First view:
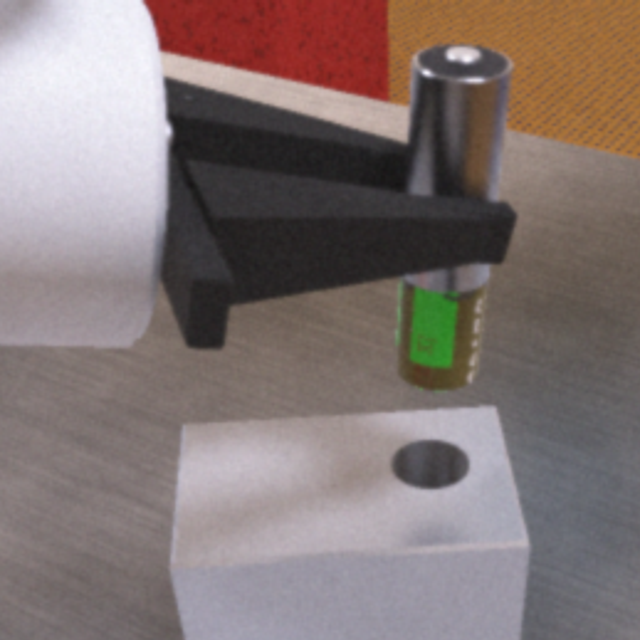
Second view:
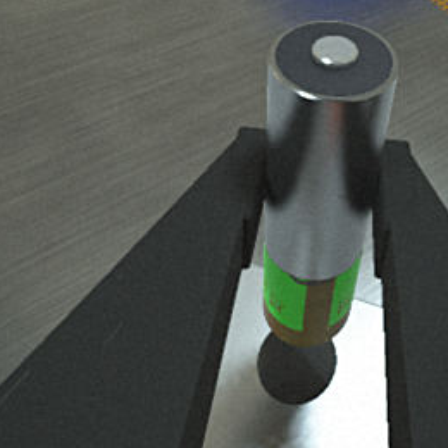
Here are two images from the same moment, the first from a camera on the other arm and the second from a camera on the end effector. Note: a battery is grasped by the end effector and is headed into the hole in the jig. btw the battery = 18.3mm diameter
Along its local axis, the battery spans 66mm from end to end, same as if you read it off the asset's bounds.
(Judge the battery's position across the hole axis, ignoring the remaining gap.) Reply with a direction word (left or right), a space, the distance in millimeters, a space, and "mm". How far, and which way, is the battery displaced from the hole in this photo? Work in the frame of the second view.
right 0.9 mm

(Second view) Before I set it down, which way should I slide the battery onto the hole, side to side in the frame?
Left

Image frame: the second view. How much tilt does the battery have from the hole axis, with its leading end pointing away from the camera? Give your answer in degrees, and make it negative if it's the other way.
-3

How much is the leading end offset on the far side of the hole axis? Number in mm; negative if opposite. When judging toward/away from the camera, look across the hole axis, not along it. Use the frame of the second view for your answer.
0.7

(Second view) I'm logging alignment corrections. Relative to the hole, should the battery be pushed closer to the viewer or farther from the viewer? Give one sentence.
It should be pushed closer to the viewer.
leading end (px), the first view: [436, 368]
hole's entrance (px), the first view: [430, 463]
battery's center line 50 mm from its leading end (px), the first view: [455, 143]
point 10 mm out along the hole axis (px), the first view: [430, 430]
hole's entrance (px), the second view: [297, 359]
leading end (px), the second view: [307, 302]
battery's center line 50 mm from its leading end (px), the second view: [326, 131]
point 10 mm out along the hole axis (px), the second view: [299, 341]
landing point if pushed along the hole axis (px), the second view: [301, 356]
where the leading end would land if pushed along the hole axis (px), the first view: [434, 465]

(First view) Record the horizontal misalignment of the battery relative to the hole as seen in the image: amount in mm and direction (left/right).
1.0 mm right

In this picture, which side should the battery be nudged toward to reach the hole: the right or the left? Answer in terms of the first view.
It should be nudged toward the left.
